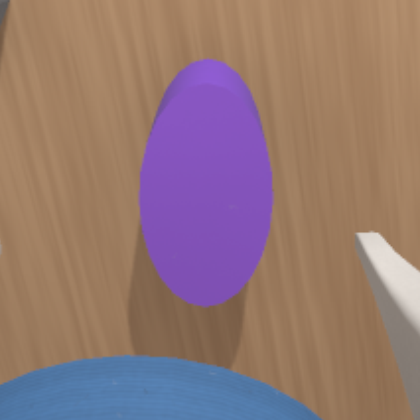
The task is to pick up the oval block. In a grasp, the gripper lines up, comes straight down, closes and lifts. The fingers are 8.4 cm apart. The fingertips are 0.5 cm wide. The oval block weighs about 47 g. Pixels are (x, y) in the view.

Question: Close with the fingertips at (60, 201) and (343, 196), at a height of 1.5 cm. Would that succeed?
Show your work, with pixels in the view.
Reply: Way in: clear.
The fingers overlap it by 1.3 cm from their tips.
Width at the pads: 3.5 cm
Once gripped, the pads press on it about 5° from head-on.
Weight: about 47 g
Center of mass: (206, 179), 0.6 cm horizontally from the middle of where it's gripped
The pads can hold that.
Answer: Yes
